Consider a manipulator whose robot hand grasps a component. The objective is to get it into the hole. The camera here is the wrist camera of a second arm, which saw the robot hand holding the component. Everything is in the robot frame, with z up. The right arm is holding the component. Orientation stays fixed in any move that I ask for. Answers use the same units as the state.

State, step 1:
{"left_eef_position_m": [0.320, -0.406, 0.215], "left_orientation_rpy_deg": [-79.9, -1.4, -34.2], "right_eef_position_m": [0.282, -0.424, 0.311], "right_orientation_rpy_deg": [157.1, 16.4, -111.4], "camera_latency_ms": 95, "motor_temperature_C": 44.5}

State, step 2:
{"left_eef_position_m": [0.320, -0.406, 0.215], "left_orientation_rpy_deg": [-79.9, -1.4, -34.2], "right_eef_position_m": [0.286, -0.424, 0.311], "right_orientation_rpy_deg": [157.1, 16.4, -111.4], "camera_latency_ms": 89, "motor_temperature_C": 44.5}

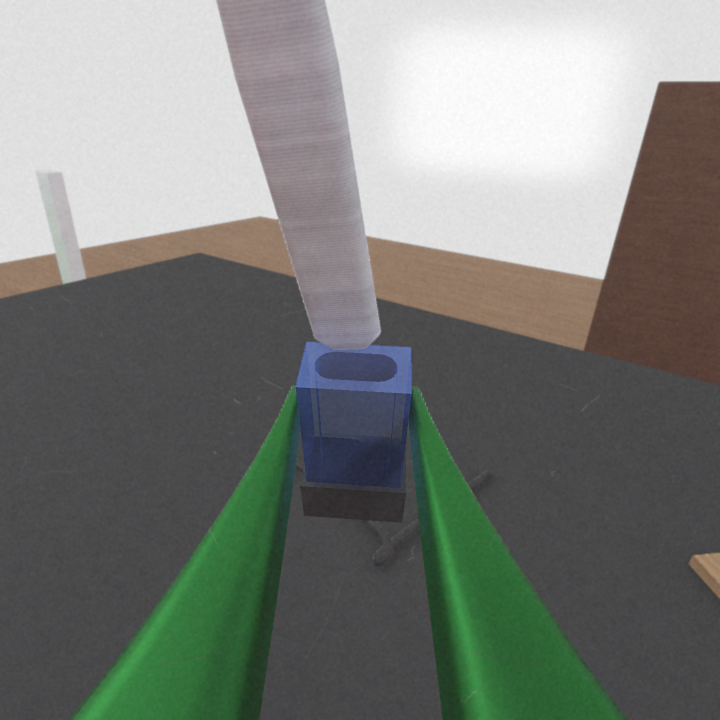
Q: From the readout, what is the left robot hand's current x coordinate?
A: 0.320
